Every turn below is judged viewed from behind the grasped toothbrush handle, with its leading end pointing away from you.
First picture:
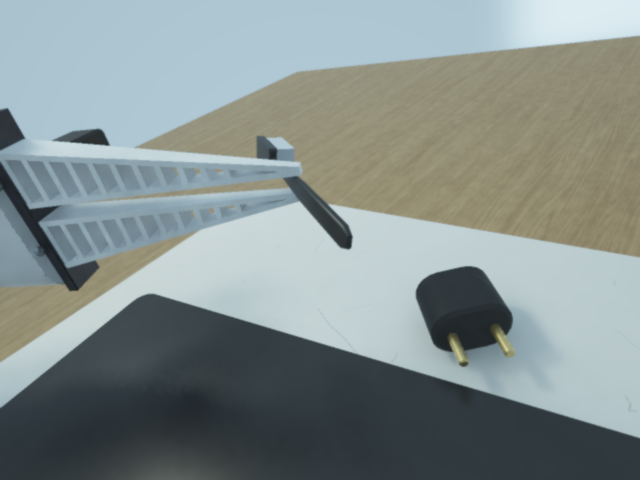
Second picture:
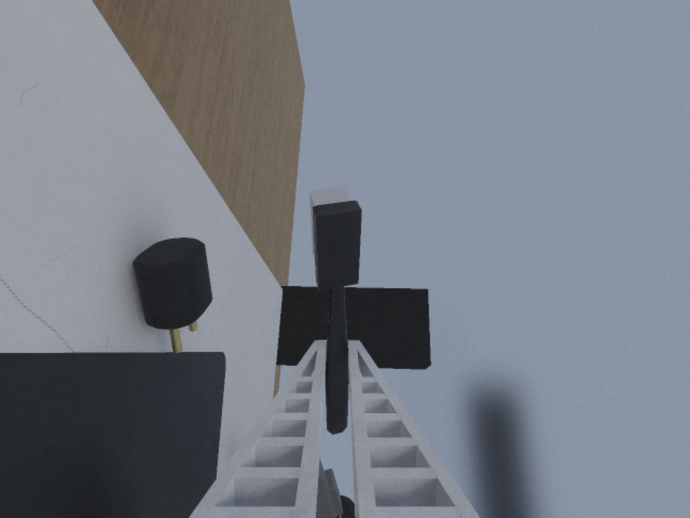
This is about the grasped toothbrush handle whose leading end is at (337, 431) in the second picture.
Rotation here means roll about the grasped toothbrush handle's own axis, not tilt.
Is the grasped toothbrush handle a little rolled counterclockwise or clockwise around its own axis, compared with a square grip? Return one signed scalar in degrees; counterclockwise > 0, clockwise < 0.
14.3
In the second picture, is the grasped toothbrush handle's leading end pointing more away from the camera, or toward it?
away
